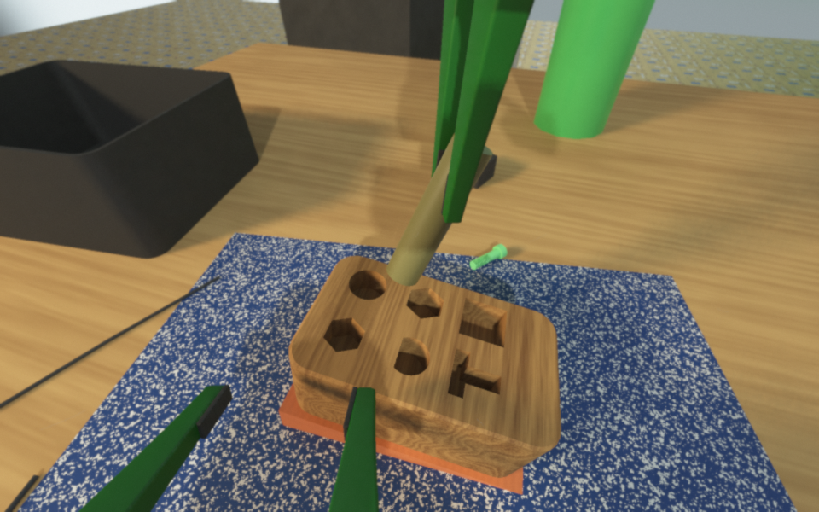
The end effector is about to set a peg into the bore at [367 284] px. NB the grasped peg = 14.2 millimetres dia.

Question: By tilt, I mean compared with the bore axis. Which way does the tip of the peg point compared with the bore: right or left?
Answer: Left

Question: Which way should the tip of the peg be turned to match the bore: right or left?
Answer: Right

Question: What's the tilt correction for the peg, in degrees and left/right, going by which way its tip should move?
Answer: 13° right

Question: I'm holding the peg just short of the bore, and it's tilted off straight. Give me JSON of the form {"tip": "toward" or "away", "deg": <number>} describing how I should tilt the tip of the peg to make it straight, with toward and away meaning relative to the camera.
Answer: {"tip": "away", "deg": 12}

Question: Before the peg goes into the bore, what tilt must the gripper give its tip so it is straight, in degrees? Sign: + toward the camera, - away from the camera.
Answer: -12°

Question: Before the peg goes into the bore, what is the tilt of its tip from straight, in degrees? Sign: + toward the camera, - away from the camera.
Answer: +12°

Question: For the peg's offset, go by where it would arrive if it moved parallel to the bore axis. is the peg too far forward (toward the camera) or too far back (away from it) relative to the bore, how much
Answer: too far back, 2.0 mm

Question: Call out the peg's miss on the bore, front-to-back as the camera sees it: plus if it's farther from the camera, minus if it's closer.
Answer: +2.0 mm

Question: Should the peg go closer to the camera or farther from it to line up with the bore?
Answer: Closer

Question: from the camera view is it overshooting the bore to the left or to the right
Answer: to the right

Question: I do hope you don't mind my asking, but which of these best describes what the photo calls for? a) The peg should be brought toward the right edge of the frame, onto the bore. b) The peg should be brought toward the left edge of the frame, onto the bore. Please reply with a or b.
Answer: b

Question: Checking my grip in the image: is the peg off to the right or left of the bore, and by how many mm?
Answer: Right, 13.4 mm
